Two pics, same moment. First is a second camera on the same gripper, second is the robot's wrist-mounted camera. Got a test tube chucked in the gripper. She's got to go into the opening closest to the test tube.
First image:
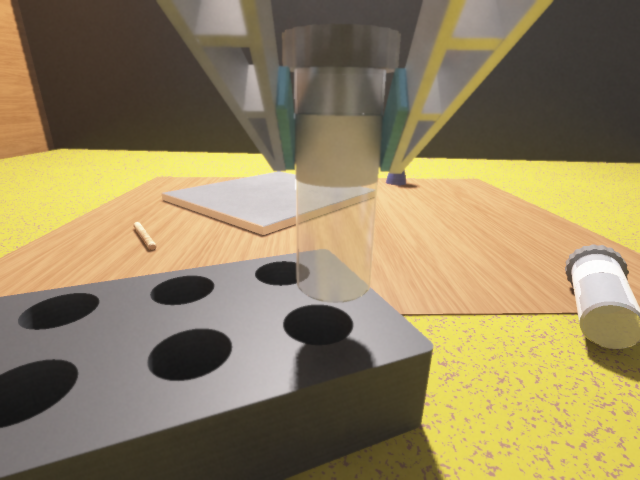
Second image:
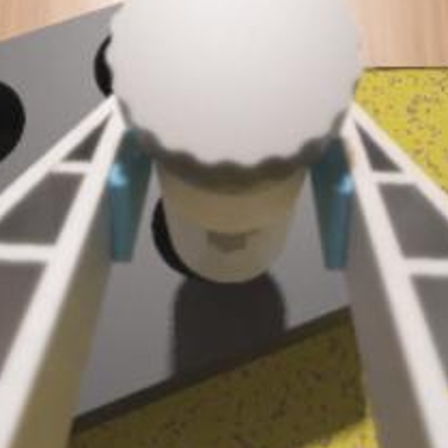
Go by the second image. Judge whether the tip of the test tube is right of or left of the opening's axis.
Right
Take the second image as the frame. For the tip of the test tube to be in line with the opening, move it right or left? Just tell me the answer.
Left
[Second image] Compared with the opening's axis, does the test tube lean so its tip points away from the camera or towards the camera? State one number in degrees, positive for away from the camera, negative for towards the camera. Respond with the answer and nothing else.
0
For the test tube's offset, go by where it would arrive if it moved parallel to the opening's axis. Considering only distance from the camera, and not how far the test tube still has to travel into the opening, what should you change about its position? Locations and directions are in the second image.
Move it farther from the camera
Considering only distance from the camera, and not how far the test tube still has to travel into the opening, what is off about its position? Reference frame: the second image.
It is too close to the camera
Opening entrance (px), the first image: (318, 323)
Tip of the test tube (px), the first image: (333, 285)
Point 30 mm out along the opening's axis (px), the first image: (319, 220)
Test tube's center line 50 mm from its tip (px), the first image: (340, 68)
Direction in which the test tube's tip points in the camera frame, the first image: [-0.01, 0.93, 0.36]
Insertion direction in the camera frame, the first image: [-0.01, 0.93, 0.36]
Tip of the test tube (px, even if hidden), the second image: (229, 223)
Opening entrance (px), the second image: (207, 224)
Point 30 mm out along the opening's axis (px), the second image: (204, 161)
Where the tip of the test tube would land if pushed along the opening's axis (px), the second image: (228, 247)
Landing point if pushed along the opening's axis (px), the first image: (332, 331)
